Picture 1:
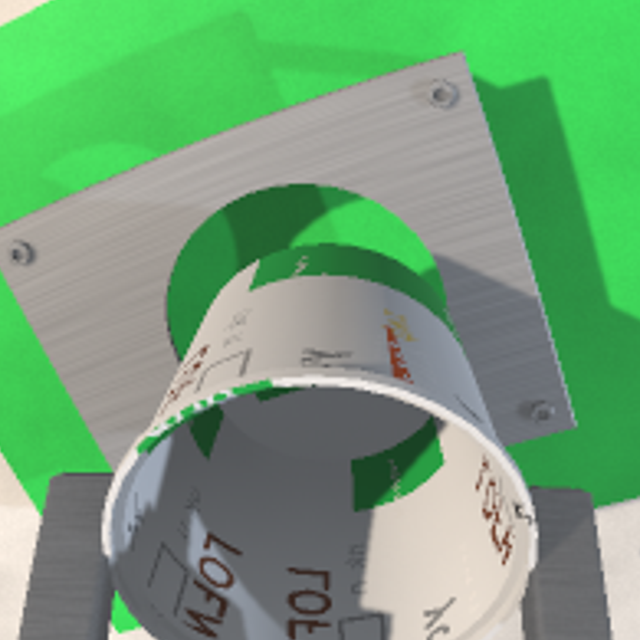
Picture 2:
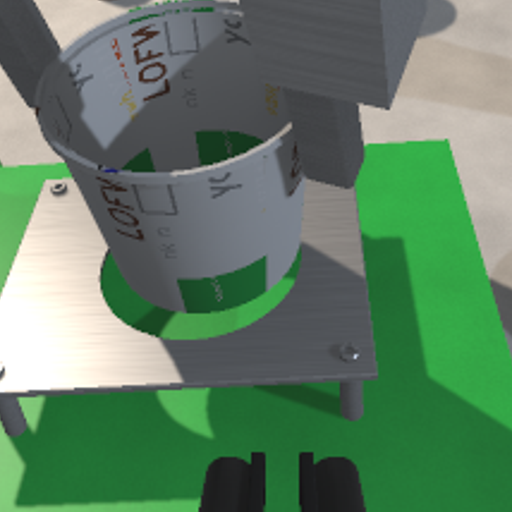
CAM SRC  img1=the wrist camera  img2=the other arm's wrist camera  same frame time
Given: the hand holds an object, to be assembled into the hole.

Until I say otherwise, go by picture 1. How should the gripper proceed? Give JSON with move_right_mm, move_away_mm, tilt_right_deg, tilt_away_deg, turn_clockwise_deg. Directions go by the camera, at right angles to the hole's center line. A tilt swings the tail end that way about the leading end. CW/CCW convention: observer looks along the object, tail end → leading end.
{"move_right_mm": -5.3, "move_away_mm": -1.5, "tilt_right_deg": -4, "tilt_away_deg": -5, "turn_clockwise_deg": 0}
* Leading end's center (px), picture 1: (328, 360)
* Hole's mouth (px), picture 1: (305, 319)
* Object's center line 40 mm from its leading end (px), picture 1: (320, 519)
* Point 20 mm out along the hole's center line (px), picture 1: (292, 370)
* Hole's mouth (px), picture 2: (200, 259)
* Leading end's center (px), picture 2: (209, 236)
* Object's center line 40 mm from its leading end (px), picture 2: (184, 106)
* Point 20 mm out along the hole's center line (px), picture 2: (189, 197)
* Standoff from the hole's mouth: 11.2 mm
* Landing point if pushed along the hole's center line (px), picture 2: (214, 270)
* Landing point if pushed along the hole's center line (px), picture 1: (333, 332)
